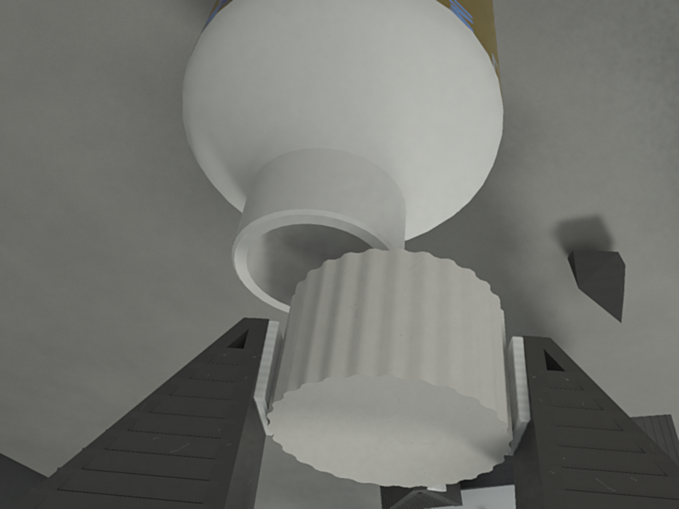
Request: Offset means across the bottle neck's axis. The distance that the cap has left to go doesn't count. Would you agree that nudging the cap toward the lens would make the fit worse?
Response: Yes

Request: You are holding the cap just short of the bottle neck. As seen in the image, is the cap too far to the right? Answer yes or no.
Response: Yes

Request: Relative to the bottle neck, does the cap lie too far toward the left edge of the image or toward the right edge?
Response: It lies too far toward the right edge.

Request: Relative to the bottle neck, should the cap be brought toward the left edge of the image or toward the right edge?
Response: It should be brought toward the left edge.
